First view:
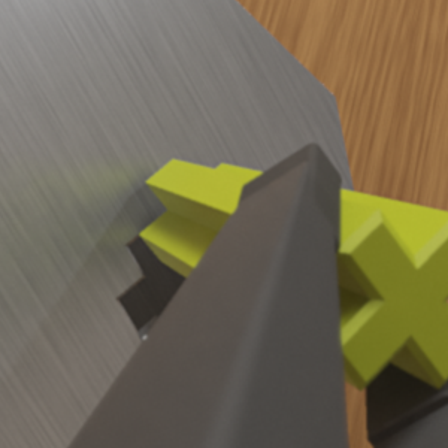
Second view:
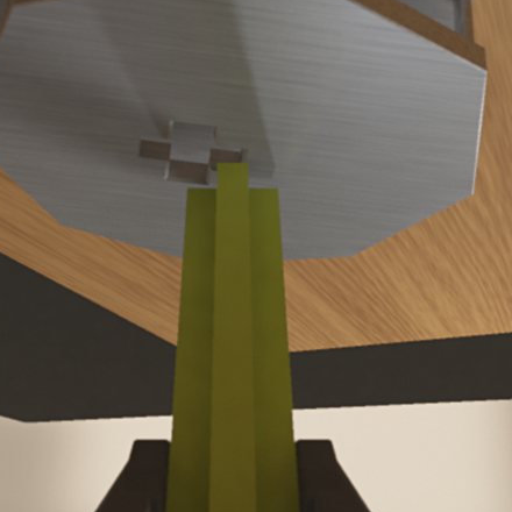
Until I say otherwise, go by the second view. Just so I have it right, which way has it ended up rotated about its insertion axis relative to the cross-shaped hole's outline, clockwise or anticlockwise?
Anticlockwise
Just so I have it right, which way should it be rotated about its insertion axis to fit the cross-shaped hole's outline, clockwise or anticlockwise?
Clockwise
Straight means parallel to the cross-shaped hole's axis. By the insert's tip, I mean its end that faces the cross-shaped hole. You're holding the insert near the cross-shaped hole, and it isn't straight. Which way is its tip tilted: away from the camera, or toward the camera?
away
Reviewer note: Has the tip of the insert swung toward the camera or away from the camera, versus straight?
The tip has swung 21° away from the camera.
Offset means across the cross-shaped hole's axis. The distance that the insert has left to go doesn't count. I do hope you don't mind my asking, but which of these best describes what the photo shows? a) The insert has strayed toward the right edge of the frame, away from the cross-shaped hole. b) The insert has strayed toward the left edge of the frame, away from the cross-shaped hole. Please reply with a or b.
a
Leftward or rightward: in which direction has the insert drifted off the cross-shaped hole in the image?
Rightward
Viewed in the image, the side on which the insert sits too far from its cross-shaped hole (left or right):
Right
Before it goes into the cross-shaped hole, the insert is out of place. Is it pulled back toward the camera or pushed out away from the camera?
Pushed out
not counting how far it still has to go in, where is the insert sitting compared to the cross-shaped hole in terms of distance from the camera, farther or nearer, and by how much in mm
farther, 11.3 mm
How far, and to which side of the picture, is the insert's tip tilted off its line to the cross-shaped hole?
2° to the left
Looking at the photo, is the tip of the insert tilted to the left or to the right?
To the left.
